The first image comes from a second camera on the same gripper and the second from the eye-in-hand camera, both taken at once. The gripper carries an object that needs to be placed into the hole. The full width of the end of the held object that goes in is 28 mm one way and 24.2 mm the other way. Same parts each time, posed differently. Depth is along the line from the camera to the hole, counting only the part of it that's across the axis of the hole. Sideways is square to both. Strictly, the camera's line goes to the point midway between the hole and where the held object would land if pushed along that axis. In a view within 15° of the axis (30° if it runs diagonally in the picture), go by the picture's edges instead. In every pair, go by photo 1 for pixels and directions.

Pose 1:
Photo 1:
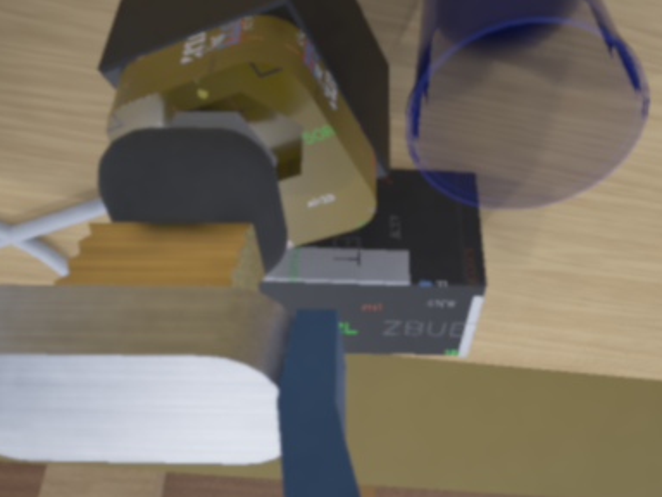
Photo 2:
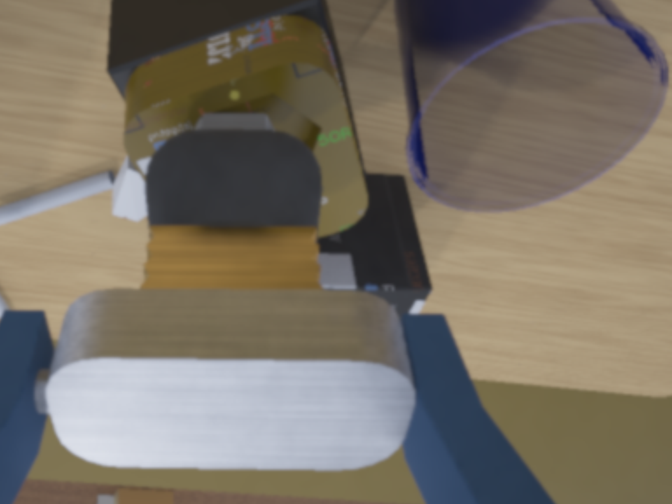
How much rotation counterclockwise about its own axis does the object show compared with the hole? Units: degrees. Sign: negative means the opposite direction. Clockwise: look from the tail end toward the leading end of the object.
-19
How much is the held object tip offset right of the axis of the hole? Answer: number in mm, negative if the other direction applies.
-5.1
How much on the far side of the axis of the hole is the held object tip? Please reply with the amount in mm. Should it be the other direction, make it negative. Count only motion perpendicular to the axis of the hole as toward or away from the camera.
2.4
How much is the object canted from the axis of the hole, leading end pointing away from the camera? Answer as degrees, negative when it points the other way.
9

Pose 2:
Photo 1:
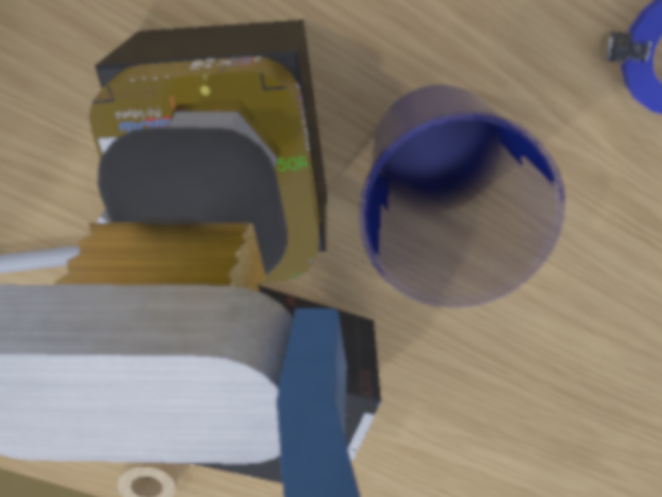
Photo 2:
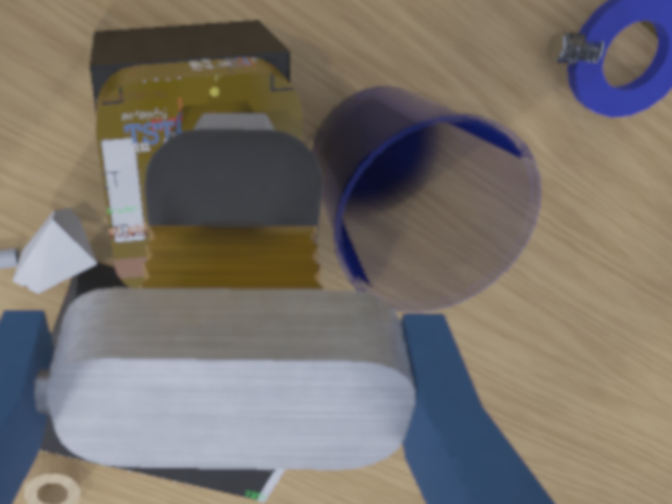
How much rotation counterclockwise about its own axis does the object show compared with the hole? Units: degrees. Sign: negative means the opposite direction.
-1
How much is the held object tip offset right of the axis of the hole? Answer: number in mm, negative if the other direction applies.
0.1
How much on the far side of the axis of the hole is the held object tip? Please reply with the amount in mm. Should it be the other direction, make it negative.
-4.8
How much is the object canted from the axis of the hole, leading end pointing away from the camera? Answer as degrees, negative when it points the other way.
-16

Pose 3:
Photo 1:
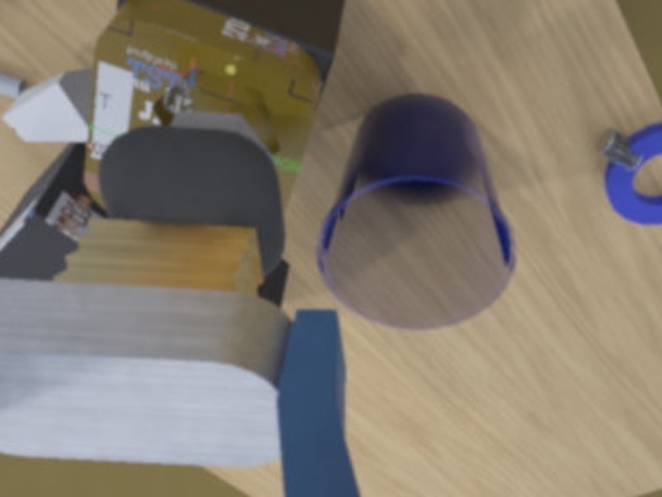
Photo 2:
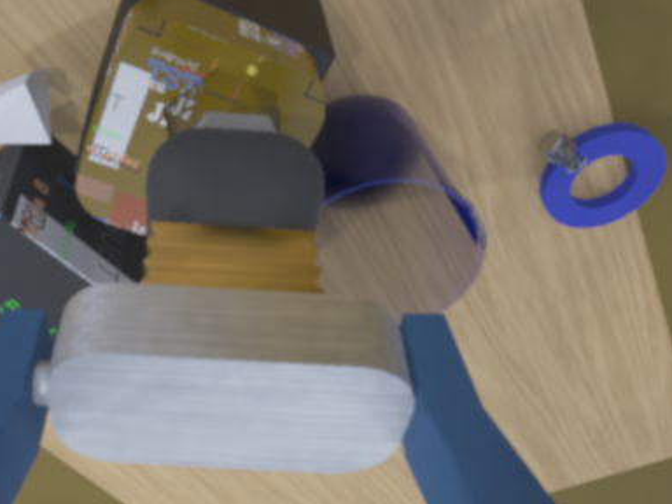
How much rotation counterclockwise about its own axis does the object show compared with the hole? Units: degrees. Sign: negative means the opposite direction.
20
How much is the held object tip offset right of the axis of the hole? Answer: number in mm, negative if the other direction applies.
2.6
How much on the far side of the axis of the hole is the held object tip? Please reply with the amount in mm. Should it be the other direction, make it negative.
0.2
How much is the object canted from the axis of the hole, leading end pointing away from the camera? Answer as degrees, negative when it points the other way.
-1

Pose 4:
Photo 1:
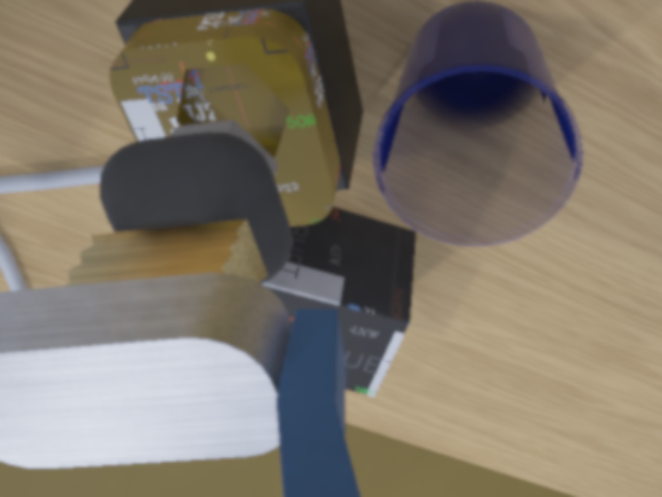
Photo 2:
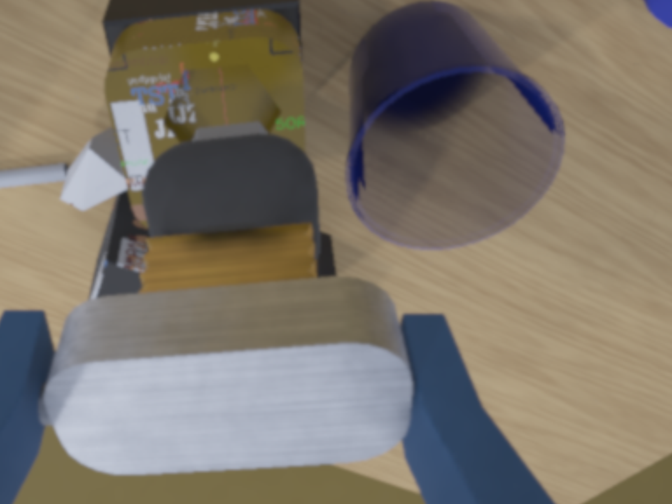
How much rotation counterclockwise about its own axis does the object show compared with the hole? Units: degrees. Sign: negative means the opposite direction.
1
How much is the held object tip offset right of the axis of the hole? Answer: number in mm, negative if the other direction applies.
2.9
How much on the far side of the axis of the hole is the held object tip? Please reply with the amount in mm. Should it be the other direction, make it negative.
-2.4
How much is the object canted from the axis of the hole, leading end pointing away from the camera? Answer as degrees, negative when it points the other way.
2
